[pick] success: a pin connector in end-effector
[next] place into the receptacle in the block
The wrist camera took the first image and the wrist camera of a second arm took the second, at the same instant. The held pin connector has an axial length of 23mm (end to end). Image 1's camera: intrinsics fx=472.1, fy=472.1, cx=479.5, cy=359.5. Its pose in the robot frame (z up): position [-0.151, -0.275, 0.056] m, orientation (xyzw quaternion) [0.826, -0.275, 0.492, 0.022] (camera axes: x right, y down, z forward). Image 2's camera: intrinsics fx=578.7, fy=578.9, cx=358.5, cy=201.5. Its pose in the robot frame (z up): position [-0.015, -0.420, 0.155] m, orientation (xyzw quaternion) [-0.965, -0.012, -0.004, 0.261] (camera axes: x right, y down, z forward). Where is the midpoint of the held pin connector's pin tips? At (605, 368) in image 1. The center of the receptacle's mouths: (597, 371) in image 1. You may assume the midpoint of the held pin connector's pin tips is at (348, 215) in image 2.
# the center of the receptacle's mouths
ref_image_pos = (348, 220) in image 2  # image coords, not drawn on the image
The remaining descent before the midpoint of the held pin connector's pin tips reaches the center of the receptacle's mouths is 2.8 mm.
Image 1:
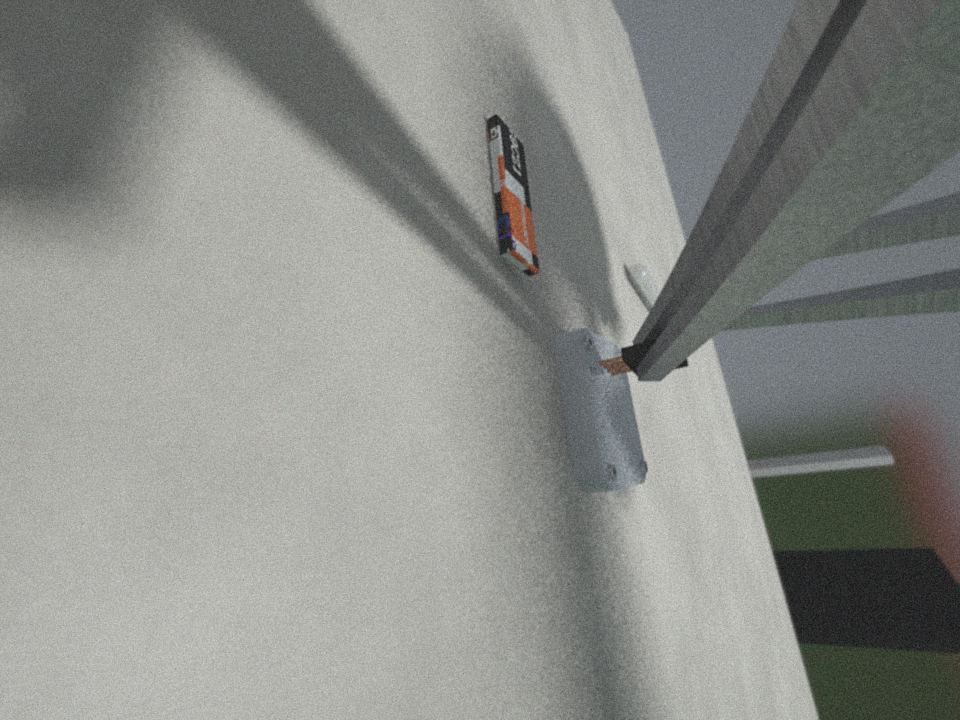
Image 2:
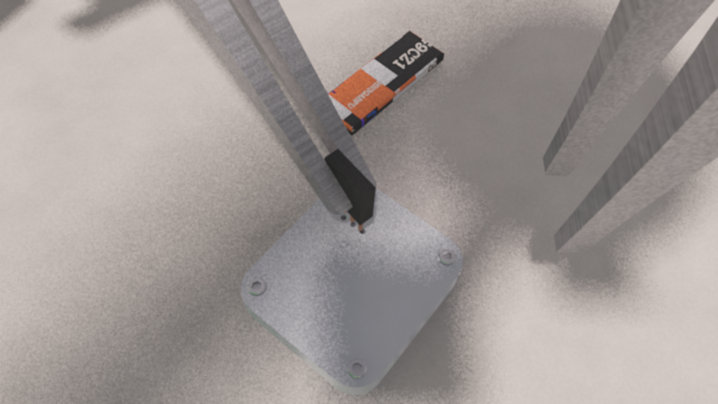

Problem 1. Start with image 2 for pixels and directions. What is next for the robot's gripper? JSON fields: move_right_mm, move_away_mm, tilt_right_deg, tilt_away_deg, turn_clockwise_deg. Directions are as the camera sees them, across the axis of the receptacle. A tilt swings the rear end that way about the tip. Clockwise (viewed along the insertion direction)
{"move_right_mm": 0.0, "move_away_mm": -0.1, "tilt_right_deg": -1, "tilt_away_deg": 0, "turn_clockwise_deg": -12}
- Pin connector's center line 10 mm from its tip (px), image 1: (637, 361)
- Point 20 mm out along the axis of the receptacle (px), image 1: (661, 356)
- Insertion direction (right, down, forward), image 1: [-0.82, 0.23, 0.52]
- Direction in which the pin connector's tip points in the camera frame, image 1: [-0.83, 0.24, 0.50]
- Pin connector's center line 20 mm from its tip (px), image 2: (349, 178)
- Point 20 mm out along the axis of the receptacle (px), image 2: (348, 183)
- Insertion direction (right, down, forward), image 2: [-0.01, 0.50, 0.86]
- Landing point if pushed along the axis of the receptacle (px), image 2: (348, 220)
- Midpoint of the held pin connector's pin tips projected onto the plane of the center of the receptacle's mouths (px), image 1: (597, 370)
